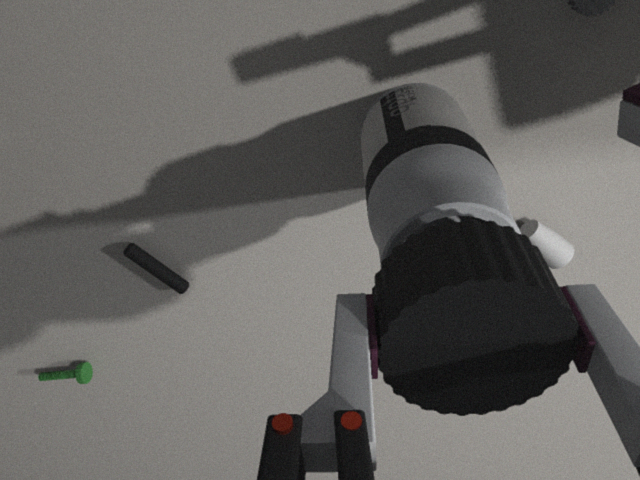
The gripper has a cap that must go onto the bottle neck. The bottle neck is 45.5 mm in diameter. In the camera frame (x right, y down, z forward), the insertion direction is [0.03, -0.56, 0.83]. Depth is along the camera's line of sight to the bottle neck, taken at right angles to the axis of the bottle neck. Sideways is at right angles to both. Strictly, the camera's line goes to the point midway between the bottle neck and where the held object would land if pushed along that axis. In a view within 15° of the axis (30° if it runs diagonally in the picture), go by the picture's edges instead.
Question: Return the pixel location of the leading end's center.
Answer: (458, 290)

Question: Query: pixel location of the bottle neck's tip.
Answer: (452, 265)

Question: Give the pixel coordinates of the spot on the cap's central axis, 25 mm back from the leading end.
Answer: (475, 353)

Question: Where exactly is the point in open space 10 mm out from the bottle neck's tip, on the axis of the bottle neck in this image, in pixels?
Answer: (458, 285)

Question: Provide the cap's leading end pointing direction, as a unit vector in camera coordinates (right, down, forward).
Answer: [0.03, -0.58, 0.81]

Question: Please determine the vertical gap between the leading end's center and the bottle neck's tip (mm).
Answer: 10 mm

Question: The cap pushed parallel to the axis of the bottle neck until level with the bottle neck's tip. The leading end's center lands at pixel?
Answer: (451, 270)

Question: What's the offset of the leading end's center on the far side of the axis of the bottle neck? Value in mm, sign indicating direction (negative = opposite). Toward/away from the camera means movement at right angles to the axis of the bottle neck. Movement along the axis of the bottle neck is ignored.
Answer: 2

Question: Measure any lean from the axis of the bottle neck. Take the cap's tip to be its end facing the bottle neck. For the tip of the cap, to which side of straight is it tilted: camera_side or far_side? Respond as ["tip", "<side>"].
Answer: ["tip", "camera_side"]

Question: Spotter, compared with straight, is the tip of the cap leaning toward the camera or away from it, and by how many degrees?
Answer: Toward the camera, 2°

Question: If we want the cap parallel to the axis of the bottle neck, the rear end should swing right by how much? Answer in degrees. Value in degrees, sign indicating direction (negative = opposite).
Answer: 1

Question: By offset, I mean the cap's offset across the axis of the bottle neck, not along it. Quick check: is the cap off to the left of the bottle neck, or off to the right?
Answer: It's off to the left.

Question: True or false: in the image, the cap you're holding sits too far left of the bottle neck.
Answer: True
